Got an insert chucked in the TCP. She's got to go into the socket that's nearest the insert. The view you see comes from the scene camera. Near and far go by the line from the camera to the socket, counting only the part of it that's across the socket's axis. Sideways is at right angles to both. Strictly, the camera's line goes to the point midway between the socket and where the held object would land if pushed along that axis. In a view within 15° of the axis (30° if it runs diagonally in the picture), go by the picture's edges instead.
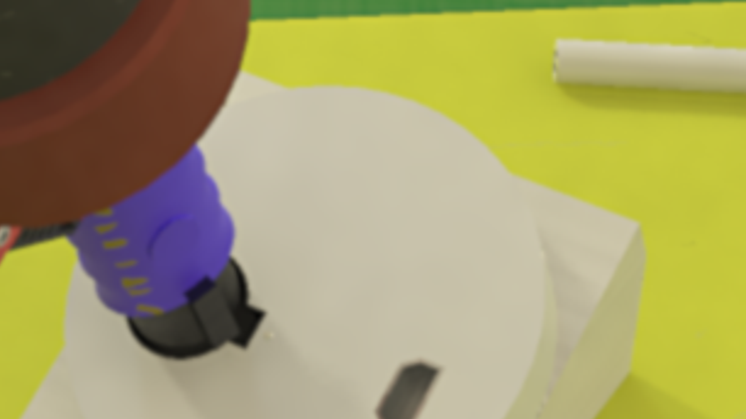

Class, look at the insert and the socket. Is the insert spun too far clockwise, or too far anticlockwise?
clockwise
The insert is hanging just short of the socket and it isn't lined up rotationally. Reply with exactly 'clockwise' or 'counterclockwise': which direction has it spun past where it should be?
clockwise
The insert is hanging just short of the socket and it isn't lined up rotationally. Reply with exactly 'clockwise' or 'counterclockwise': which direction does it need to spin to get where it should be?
counterclockwise
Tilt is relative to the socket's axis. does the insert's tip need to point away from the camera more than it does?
yes
